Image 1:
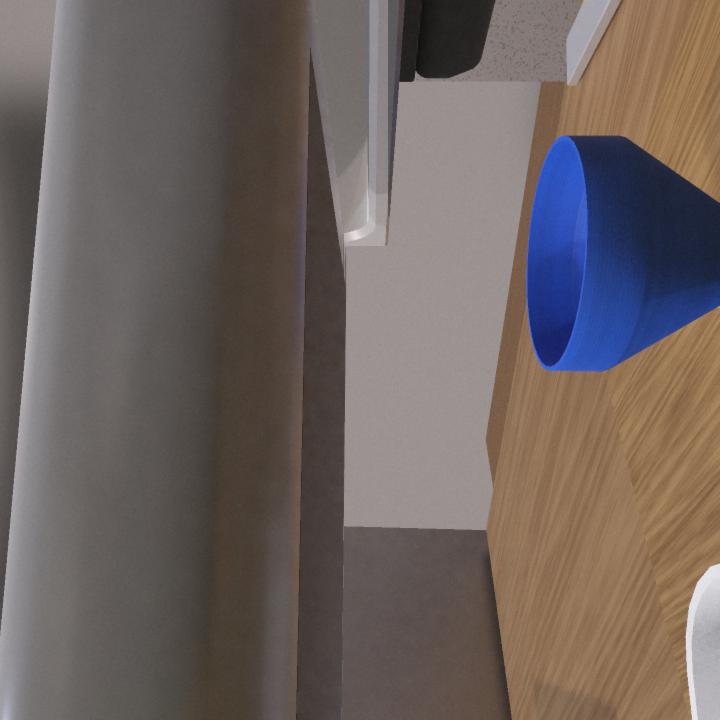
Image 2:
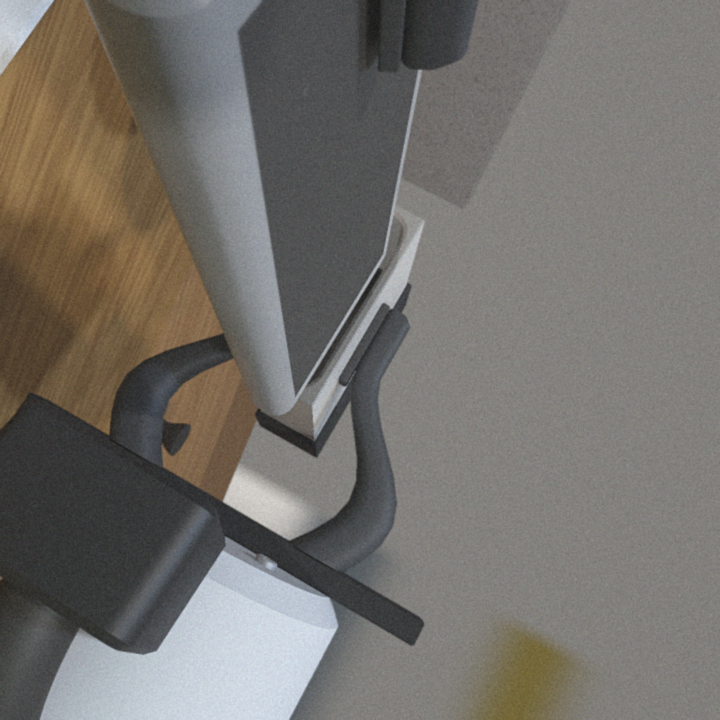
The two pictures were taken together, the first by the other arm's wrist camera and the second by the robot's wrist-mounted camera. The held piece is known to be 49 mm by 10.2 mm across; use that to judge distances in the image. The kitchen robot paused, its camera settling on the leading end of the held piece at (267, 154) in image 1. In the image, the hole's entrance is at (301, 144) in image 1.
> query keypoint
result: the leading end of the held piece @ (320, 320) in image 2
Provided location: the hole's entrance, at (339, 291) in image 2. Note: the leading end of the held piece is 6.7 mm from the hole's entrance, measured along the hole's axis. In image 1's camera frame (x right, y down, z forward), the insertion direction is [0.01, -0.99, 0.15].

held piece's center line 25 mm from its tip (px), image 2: (320, 270)
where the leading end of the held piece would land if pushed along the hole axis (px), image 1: (270, 72)
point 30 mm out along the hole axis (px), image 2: (343, 227)

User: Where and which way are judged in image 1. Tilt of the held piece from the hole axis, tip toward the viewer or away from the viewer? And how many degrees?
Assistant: 0 degrees
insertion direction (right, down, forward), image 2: [-0.06, 0.30, 0.95]
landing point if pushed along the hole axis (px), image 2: (320, 331)
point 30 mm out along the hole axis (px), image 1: (294, 468)

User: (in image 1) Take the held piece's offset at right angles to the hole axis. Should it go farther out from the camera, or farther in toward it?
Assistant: Farther out from the camera, 10.8 mm.

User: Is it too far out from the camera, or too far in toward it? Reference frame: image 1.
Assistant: Too far in toward the camera, 10.8 mm.

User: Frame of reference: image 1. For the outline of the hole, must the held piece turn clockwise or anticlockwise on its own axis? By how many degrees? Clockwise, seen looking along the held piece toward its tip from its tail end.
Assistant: 0 degrees
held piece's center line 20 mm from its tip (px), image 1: (259, 421)
